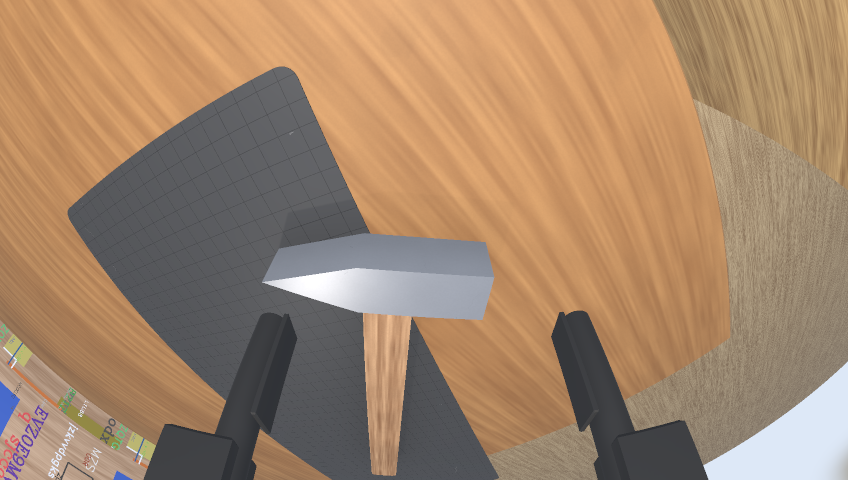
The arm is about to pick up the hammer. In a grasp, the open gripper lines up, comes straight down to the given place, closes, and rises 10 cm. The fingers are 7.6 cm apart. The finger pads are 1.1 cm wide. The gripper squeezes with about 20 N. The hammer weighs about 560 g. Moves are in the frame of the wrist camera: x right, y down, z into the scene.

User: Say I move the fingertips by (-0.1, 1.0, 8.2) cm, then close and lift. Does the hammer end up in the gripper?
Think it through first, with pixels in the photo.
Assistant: Open fingertips: (347, 307) and (496, 306)
Their height above the table: 1.8 cm
Way in: clear.
The fingers overlap it by 1.0 cm from their tips.
Width at the pads: 5.9 cm
Once gripped, the pads press on it about 5° from head-on.
Weight: about 560 g
Center of mass: (394, 302), 1.6 cm horizontally from the middle of where it's gripped
The pads can hold that.
Answer: Yes

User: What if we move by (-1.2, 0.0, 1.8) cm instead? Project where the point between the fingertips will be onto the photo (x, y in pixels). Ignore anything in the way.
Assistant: (387, 315)

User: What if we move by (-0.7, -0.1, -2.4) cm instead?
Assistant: (389, 352)

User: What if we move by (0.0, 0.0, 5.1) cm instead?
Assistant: (424, 299)

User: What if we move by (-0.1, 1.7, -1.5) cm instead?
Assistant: (421, 405)
